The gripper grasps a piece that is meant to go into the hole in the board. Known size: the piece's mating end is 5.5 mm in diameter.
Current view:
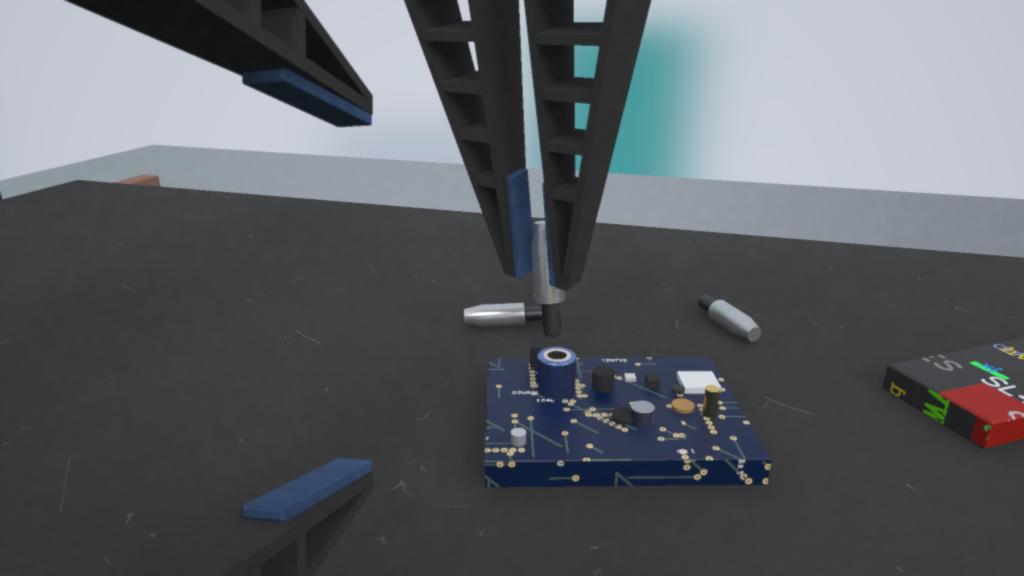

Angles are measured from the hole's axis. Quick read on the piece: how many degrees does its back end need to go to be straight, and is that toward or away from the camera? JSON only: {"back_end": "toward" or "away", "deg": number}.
{"back_end": "toward", "deg": 9}
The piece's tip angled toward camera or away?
toward
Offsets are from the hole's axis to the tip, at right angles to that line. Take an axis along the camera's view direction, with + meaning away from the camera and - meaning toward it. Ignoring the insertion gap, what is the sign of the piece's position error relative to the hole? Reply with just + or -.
+
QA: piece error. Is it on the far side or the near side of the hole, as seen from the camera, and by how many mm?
Far side, 2.9 mm
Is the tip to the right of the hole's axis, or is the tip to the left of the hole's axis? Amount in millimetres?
1.5 mm left
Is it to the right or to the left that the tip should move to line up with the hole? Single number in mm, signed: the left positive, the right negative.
-1.5
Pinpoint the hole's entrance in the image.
(557, 355)
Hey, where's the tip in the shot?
(552, 335)
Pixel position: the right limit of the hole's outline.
(567, 355)
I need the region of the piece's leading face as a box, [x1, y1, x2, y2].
[546, 333, 559, 337]
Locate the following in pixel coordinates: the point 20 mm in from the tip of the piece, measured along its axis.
(547, 270)
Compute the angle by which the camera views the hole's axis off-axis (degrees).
63
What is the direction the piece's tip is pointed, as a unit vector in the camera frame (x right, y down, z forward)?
[0.08, 0.97, 0.22]
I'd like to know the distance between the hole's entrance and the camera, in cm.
20.9 cm
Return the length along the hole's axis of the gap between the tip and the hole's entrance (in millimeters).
5.0
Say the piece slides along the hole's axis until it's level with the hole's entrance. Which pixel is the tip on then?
(552, 350)
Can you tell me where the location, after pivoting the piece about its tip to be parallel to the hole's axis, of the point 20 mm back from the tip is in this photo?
(554, 273)
